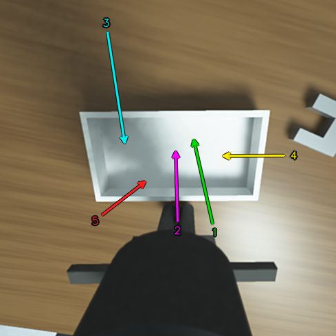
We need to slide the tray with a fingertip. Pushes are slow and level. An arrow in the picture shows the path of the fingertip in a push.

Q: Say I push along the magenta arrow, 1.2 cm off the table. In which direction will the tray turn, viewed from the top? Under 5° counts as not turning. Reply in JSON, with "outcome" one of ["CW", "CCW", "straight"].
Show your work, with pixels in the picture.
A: The push goes from [177, 221] to [175, 152].
In the picture, it goes mostly up.
The center of mass is at [176, 155].
The push's line passes through the center of mass.
Pushing up, through the center of mass, slides it with almost no turn.
Answer: {"outcome": "straight"}
